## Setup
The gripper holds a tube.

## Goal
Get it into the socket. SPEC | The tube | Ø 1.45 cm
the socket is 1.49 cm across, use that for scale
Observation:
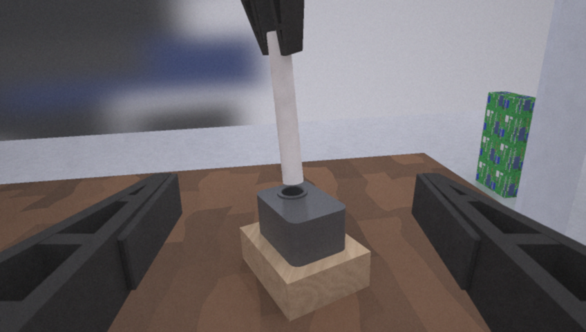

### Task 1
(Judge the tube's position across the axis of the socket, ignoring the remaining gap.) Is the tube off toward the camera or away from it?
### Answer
away

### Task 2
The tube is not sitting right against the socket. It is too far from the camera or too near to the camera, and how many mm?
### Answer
Too far from the camera, by 6.2 mm.

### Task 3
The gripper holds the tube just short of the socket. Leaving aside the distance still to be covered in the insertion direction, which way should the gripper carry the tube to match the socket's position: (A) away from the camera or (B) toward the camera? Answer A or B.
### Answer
B

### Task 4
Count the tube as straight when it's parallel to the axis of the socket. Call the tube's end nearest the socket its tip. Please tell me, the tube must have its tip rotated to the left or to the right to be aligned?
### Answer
To the left.

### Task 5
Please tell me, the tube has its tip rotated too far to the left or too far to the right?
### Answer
Too far to the right.

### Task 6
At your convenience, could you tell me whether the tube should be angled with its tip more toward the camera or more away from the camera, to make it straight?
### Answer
Away

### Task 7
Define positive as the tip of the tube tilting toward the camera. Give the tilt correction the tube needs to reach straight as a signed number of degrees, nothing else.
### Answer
-5

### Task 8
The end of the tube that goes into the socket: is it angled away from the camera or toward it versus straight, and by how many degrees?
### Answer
Toward the camera, 5°
